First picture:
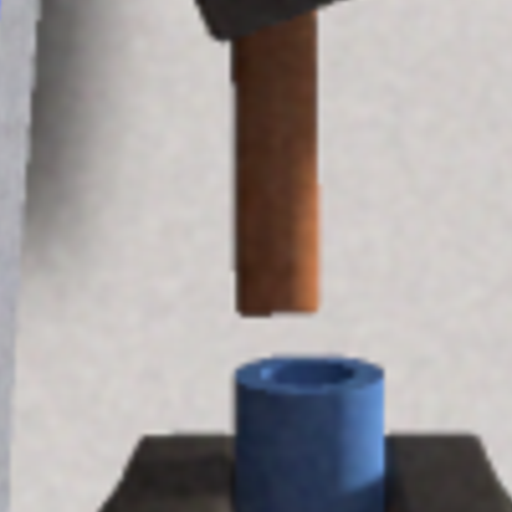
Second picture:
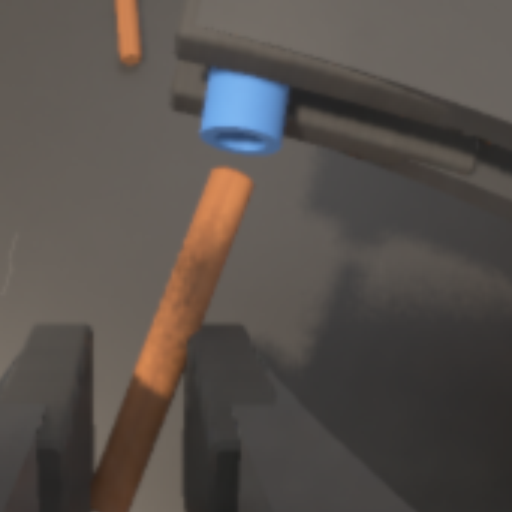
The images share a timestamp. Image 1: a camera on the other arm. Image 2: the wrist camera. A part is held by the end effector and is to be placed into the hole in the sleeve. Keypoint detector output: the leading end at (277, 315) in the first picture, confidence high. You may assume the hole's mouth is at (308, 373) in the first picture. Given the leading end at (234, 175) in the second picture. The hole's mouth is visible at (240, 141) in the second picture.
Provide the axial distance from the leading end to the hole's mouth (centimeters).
0.33 cm
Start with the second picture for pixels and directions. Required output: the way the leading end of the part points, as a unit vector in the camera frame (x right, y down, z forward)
[0.36, -0.93, -0.01]
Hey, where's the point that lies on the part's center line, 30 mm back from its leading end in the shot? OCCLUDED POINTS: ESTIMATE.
(130, 445)
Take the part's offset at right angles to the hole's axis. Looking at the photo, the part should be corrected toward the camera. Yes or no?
Yes
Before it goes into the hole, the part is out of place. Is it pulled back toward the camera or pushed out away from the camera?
Pushed out
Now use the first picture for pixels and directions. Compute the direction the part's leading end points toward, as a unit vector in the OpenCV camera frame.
[0.01, 0.98, 0.18]
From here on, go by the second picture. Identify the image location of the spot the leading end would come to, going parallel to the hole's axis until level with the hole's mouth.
(238, 146)
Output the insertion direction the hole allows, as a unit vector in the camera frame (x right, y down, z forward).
[0.16, -0.99, 0.01]
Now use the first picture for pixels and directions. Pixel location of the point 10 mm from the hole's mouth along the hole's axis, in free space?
(308, 194)
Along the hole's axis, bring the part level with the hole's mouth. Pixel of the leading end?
(278, 373)
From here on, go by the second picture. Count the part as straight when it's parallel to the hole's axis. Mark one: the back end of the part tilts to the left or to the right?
left
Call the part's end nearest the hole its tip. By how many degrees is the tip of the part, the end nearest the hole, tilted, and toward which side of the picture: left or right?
12° to the right
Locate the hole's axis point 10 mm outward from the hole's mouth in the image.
(226, 233)
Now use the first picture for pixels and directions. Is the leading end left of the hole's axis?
yes
